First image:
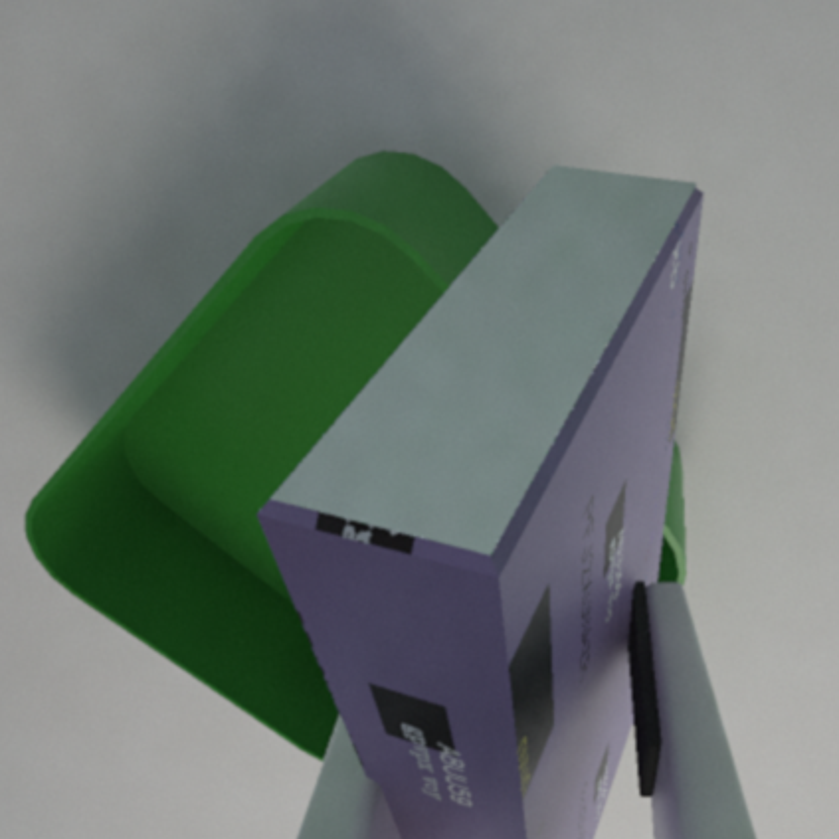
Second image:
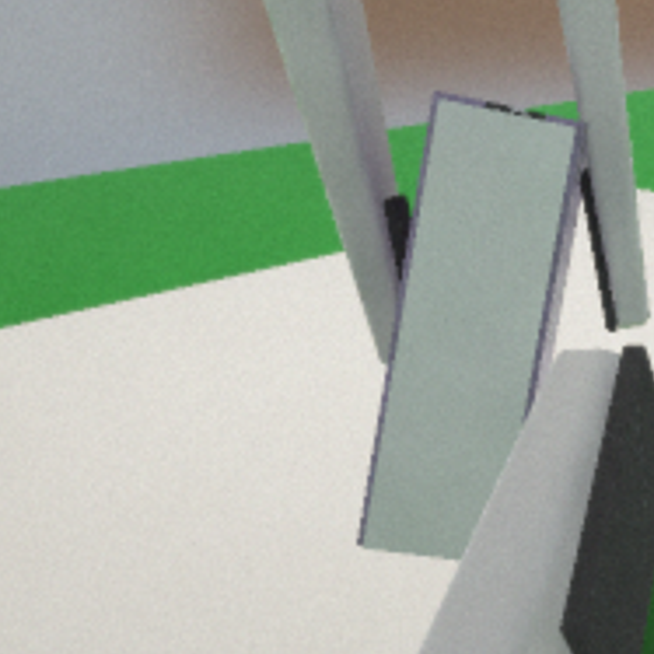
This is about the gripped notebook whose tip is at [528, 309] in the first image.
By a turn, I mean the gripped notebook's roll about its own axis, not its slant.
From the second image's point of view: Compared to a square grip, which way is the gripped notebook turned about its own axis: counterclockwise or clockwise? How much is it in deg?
19.9° clockwise

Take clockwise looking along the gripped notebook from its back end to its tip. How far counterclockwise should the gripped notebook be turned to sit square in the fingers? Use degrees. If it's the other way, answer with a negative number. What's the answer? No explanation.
-19.9

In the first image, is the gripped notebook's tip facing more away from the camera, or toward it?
Toward

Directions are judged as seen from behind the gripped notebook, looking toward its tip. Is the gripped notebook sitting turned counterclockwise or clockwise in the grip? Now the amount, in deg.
19.9° counterclockwise
